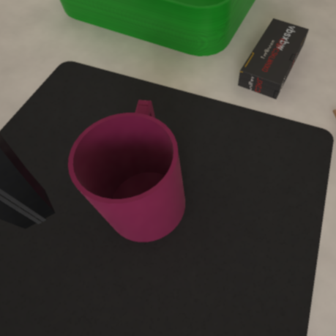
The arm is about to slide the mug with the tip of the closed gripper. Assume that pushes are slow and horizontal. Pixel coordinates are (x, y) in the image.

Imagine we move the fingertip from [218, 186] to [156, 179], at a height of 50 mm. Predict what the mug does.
It slides along with almost no turn.
